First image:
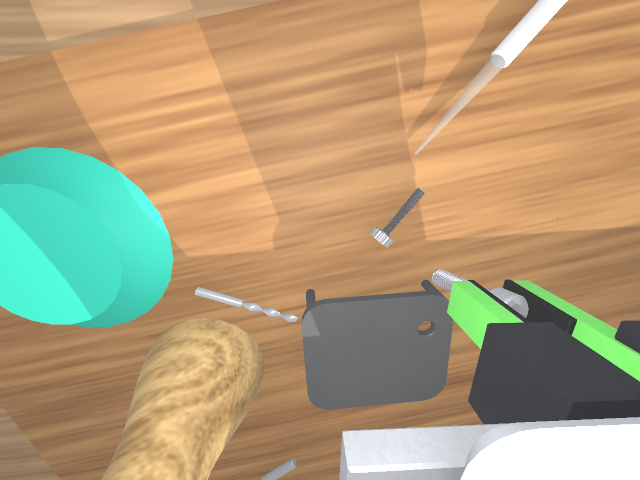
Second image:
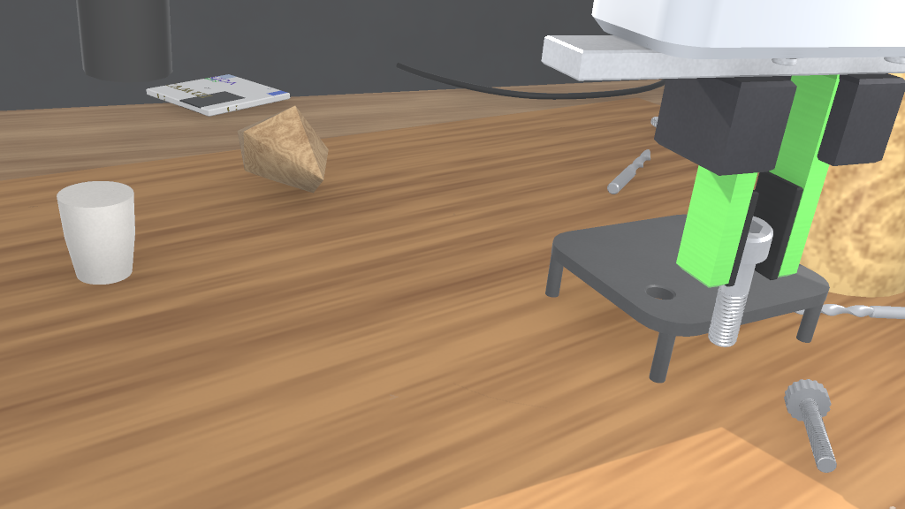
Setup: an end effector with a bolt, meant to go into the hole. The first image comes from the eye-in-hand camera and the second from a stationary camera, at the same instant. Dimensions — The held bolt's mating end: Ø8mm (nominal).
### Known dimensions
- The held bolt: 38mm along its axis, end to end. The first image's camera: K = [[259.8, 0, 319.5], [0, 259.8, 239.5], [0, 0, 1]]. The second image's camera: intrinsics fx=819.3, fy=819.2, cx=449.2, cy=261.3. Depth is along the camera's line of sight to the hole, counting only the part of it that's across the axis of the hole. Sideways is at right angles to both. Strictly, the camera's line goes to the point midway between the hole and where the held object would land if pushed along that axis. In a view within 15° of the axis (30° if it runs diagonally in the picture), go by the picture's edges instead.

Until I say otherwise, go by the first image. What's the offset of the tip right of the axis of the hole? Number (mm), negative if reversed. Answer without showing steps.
21.1
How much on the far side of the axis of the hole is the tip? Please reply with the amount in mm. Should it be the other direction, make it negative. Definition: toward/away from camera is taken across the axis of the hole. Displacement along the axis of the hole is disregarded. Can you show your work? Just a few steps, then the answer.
The first image: tip at [438, 276], hole at [426, 328]
The second image: tip at [721, 338], hole at [660, 292]
Let g be the gap along the axis, d the offset away from the first image's camera, and s the offset to the right in the first image
s ≈ 21.1 mm
In the first image it looks -16.2 mm out along the axis: 0.69 g + 0.72 d - 0.07 s = -16.2
In the second image it looks 19.4 mm across the axis (right is positive): -1.0 d - 0.08 s = 19.4
Solving: g = 0.7 mm, d = -21.1 mm
=> -21.1
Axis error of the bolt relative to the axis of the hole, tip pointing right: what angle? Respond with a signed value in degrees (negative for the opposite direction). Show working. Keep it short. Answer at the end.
Tip at [438, 276]
10 mm back along its center line: [454, 284]
If it were straight, that would be at [450, 286]
The difference has a component of 4.8 px right
At about 2.36 px/mm, that's 4.8 / 2.36 = 2.0 mm
Its tail end leans asin(2.0 / 10) = 12° that way, so its tip points left
=> -12
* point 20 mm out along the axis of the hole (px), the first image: [447, 357]
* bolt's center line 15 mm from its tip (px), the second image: [731, 297]
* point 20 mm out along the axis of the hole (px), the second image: [673, 234]
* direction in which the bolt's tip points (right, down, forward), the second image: [0.02, 0.80, 0.60]
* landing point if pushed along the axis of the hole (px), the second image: [721, 341]
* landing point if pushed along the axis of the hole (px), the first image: [437, 275]
